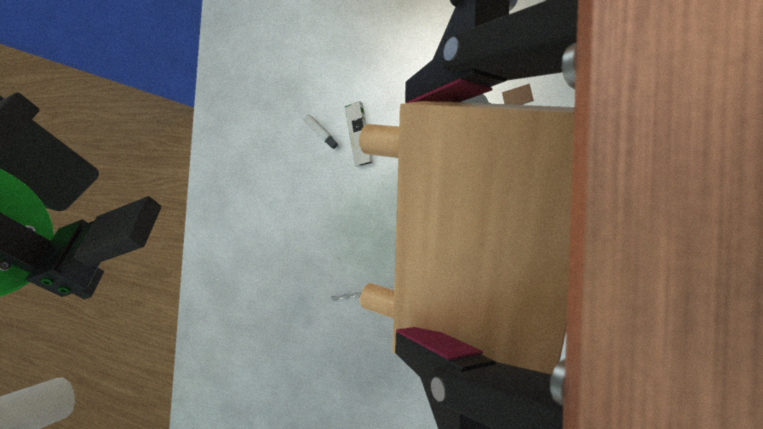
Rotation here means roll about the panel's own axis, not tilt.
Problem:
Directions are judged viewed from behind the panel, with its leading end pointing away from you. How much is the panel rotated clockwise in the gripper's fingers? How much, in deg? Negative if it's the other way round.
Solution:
-18.2

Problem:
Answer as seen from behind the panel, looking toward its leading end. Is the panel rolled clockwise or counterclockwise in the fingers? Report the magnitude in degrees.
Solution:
Counterclockwise, 18.2°

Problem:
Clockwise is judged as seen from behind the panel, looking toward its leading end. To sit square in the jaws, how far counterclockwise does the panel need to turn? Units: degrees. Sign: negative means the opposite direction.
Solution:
-18.2

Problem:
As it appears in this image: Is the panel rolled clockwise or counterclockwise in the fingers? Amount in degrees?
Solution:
Counterclockwise, 18.2°
